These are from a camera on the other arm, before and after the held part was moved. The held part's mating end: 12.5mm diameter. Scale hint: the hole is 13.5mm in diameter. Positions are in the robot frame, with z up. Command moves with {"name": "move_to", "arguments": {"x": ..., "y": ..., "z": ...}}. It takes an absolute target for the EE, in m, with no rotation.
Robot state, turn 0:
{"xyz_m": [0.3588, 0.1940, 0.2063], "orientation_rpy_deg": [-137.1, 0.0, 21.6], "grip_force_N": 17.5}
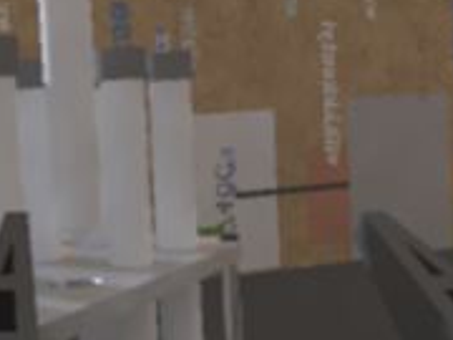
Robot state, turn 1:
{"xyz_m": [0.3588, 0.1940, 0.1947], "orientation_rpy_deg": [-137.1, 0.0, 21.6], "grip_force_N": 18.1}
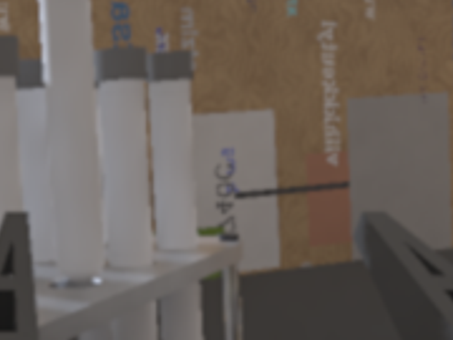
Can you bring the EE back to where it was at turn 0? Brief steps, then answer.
Now at [0.3588, 0.1940, 0.1947]
Move by [0.0000, 0.0000, 0.0116]
x: 0.3588 + 0.0000 = 0.3588
y: 0.1940 + 0.0000 = 0.1940
z: 0.1947 + 0.0116 = 0.2063
=> {"name": "move_to", "arguments": {"x": 0.3588, "y": 0.1940, "z": 0.2063}}
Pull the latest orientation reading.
[-137.1, 0.0, 21.6]
